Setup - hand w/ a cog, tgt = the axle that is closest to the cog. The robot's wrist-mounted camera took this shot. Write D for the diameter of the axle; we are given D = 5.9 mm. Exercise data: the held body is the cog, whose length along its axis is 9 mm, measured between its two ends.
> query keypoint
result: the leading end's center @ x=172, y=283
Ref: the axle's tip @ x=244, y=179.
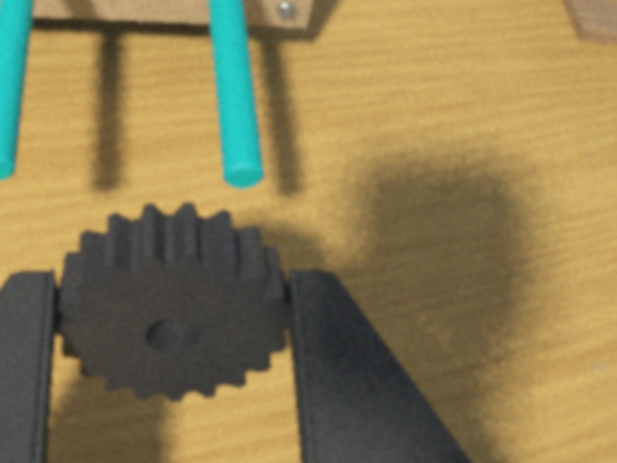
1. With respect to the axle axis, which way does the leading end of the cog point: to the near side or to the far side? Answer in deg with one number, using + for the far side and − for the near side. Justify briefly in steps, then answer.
If it were straight, the cog would be seen about 59° from end-on
It's seen about 48° from end-on
Its back end leans 59 - 48 = 11° to the near side, so its leading end points to the far side
Final answer: 11
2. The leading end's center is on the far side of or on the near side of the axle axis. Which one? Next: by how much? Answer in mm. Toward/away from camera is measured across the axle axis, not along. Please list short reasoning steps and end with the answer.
Leading end at x=172, y=283, axle at x=244, y=179
Gap along the axis ≈ 18.1 mm
Pushed straight on, it lands at x=168, y=172
Its miss has a component of 11.5 px to the near side
Scale that way ≈ 4.36 px/mm
Offset = 11.5 / 4.36 = 2.6 mm
Final answer: 2.6 mm to the near side
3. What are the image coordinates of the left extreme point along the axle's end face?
x=227, y=180
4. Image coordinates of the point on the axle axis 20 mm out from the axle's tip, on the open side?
x=255, y=301
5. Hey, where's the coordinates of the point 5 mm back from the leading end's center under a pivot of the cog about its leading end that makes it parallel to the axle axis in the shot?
x=173, y=317
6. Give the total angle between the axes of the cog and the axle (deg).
11
